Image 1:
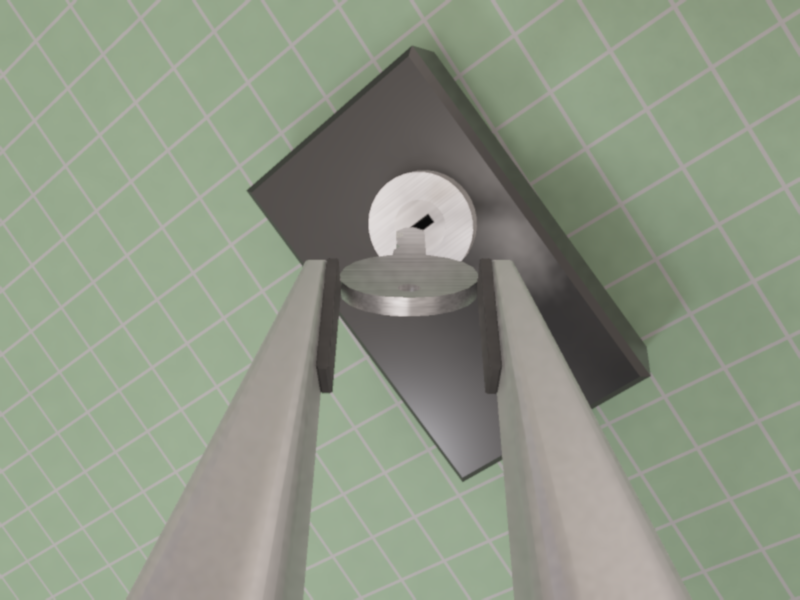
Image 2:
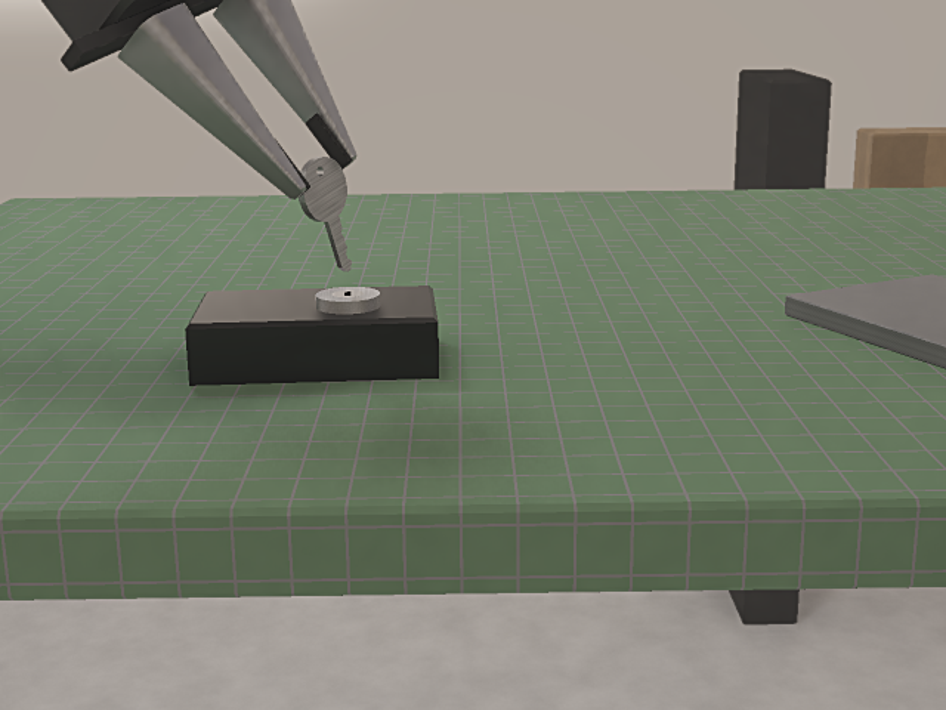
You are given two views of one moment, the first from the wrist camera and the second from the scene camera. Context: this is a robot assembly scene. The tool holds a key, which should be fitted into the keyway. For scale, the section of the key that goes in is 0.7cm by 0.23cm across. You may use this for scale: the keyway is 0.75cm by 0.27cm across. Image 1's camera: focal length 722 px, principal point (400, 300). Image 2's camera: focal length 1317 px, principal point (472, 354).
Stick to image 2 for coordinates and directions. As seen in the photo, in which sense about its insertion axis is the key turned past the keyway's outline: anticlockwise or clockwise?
clockwise
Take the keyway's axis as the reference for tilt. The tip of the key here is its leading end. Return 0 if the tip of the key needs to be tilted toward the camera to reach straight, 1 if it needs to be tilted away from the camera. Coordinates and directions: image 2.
0
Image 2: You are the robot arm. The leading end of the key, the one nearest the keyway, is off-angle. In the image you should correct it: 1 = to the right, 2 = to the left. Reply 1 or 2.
2
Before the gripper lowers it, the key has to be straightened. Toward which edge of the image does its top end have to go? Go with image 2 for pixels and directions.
Right
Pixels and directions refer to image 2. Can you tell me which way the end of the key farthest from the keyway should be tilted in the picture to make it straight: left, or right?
Right
